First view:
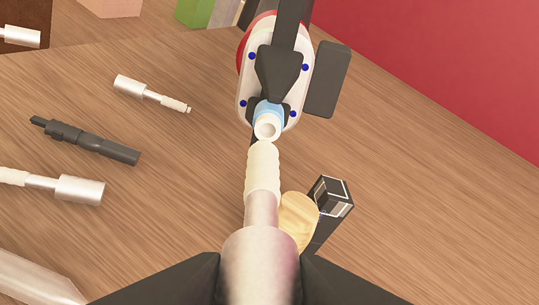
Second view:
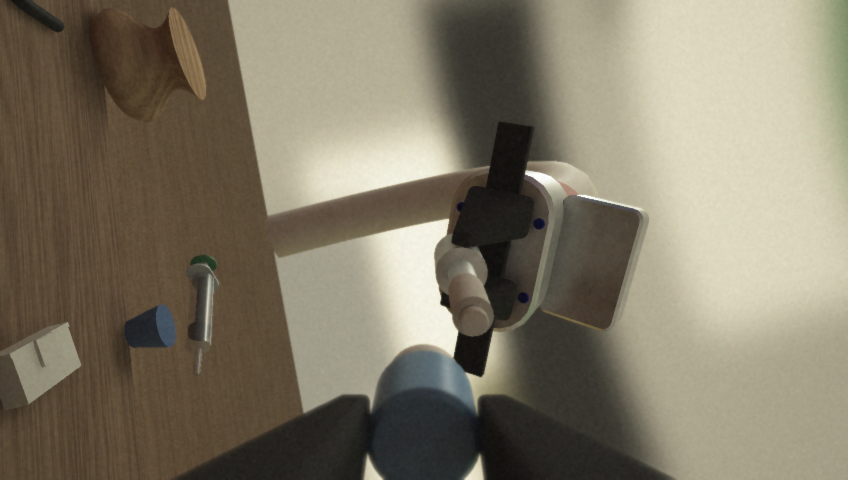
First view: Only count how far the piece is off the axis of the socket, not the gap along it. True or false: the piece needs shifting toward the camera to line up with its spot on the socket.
False

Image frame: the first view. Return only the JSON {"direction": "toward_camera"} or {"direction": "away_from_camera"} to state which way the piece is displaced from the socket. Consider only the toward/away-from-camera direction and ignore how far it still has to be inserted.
{"direction": "toward_camera"}

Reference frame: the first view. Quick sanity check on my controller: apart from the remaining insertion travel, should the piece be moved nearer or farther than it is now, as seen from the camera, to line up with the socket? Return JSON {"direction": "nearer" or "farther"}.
{"direction": "farther"}

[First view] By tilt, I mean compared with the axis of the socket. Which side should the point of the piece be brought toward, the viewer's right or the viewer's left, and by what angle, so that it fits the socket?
The viewer's right, 2°

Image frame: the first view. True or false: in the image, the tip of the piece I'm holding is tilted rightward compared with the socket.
False
